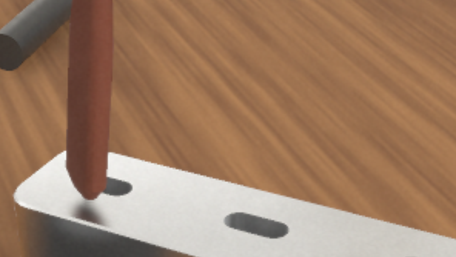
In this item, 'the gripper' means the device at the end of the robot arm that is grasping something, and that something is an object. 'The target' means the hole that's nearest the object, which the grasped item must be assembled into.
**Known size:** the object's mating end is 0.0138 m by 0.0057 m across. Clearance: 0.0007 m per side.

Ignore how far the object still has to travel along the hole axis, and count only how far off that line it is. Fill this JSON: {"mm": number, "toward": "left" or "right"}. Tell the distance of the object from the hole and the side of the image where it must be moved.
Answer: {"mm": 4.3, "toward": "right"}
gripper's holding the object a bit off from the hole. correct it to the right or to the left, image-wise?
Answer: to the right
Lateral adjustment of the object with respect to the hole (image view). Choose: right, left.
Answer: Right
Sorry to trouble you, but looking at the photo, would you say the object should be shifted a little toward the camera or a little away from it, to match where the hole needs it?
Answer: away
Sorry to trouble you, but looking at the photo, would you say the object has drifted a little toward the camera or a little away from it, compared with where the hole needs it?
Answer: toward
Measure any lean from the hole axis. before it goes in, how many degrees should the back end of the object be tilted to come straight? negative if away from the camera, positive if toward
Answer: -4°
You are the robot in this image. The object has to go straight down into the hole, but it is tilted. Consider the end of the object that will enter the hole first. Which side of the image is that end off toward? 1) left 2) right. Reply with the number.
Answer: 1
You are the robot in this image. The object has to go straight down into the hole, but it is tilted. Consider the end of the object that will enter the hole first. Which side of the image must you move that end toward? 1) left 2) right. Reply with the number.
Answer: 2
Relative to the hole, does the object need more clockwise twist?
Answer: No.
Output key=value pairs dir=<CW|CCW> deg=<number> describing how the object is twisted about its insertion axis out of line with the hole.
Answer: dir=CW deg=30
